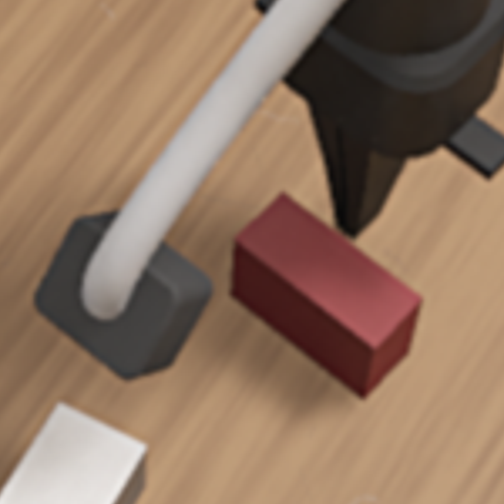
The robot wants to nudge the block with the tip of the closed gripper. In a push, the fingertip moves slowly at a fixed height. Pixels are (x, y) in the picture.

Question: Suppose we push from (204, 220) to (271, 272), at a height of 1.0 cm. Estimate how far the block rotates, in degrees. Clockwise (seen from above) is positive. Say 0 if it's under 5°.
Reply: 0
